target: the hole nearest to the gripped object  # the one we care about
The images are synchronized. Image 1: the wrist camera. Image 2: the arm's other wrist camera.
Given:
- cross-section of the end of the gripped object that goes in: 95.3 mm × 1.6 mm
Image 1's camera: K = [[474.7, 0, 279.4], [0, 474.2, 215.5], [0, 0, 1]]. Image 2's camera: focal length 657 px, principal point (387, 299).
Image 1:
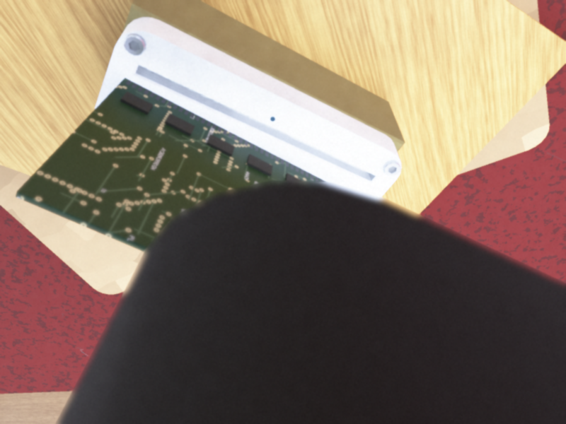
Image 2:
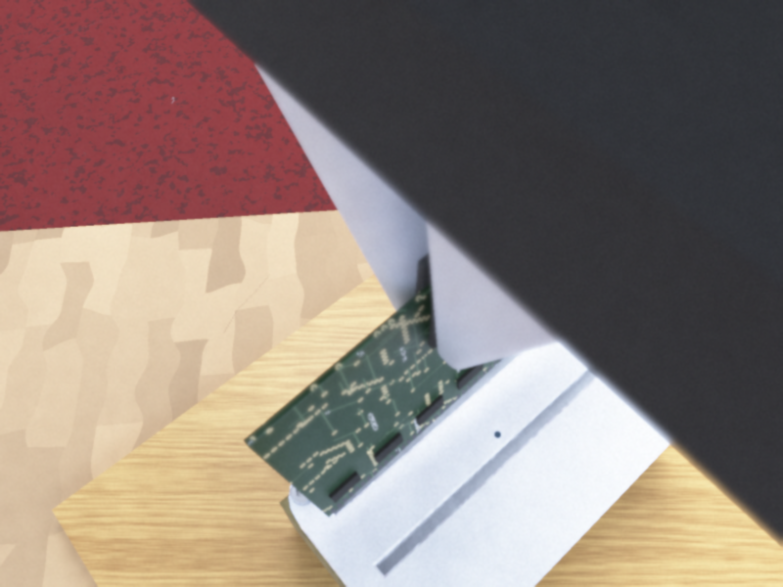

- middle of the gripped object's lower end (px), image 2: (460, 393)
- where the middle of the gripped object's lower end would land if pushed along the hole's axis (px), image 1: (255, 129)
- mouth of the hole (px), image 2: (460, 397)
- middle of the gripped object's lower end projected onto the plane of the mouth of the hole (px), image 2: (456, 408)
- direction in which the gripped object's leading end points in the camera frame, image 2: [0.11, 0.46, 0.88]
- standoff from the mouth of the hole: 12 mm
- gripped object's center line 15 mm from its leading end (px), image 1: (250, 168)
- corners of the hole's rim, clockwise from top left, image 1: (140, 66), (374, 175), (369, 182), (136, 74)
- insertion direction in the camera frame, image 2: [-0.01, 0.50, 0.87]

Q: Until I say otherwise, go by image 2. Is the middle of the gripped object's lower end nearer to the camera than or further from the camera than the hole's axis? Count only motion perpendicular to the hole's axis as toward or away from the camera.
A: nearer

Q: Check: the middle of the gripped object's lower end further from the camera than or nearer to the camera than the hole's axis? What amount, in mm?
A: nearer, 4 mm

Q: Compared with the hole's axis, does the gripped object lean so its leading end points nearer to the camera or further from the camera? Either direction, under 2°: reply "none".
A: further

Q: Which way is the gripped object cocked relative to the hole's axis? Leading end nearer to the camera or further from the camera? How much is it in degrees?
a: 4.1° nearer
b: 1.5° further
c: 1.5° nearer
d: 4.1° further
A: d
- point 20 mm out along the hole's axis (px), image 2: (468, 369)

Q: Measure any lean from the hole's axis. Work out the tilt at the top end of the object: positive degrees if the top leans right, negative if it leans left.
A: -5.9°

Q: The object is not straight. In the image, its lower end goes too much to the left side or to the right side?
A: right
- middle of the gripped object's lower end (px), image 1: (255, 146)
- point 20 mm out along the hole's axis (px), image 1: (266, 160)
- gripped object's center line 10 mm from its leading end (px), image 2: (459, 380)
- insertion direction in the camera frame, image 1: [-0.02, -0.66, 0.75]
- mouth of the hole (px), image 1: (266, 129)
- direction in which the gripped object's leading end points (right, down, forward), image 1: [0.06, -0.58, 0.81]
